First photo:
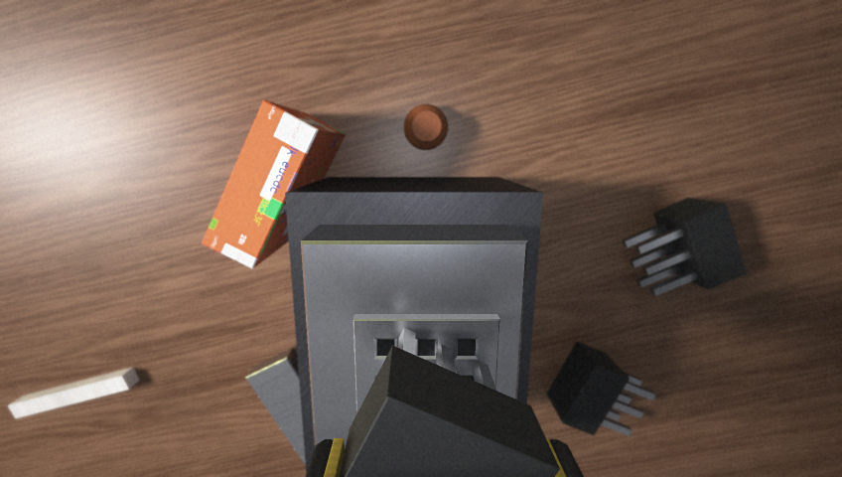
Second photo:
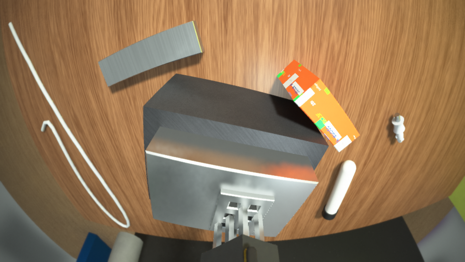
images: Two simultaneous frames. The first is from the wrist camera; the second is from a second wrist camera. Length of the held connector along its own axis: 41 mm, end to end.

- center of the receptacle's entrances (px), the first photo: (426, 367)
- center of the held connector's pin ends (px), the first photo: (434, 367)
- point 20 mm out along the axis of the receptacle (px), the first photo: (428, 411)
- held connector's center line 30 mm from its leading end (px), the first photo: (442, 443)
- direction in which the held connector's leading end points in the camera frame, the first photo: [0.00, -0.23, 0.97]
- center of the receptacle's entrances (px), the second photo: (238, 217)
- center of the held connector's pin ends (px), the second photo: (237, 220)
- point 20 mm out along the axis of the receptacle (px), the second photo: (239, 246)
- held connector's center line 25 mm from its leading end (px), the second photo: (237, 256)
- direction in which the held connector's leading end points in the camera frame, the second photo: [0.00, -0.54, 0.84]
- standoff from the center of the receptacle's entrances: 0.2 mm
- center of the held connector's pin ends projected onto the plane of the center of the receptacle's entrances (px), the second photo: (237, 219)
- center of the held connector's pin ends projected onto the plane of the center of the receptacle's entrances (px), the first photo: (434, 367)

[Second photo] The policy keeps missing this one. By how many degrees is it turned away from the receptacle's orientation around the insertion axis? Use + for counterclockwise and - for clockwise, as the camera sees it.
-26°

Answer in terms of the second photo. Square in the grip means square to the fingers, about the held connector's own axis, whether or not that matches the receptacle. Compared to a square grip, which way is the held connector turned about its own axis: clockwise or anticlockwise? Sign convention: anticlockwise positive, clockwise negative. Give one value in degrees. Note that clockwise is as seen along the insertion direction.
-26

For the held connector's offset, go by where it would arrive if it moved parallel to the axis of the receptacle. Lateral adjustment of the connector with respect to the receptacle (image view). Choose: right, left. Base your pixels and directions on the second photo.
Right

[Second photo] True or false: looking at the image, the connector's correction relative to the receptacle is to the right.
True

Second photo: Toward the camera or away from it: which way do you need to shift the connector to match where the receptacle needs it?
Toward

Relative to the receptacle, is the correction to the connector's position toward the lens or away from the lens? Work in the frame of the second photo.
Toward the lens

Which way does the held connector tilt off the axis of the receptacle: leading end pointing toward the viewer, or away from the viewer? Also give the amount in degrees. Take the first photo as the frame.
0 degrees
